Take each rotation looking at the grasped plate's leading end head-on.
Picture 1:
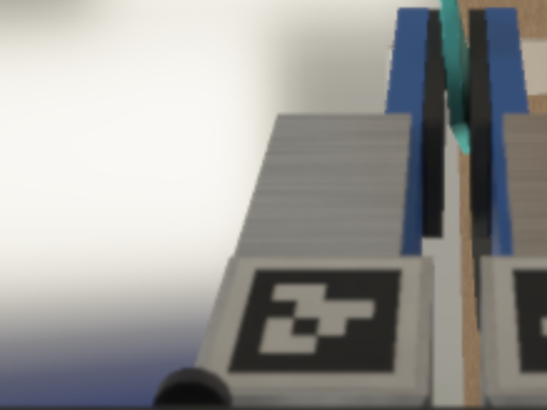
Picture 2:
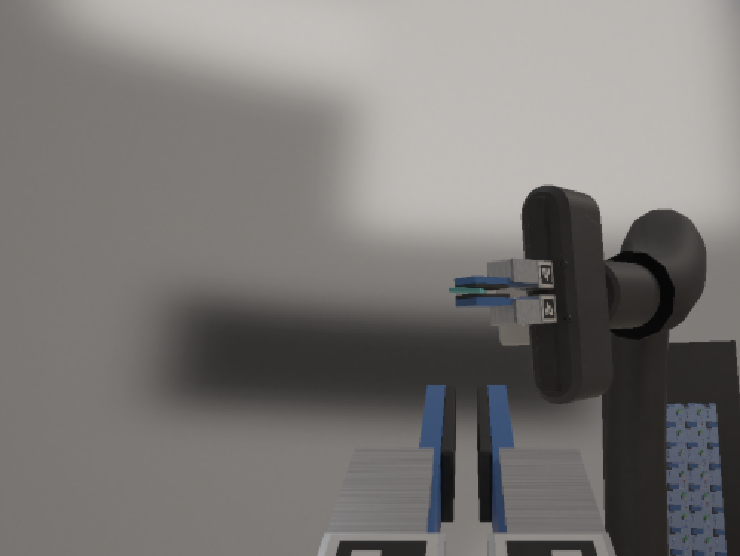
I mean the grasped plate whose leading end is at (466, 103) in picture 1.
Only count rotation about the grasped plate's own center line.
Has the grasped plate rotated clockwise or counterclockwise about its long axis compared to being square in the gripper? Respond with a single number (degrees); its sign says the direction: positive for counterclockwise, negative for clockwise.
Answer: -4
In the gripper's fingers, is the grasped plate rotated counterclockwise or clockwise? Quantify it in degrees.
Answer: 4° clockwise
